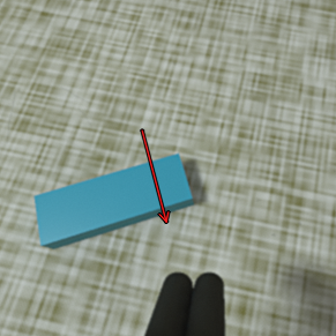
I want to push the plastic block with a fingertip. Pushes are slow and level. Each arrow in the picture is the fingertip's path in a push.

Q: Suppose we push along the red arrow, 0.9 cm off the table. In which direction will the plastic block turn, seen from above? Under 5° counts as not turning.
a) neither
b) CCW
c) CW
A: c
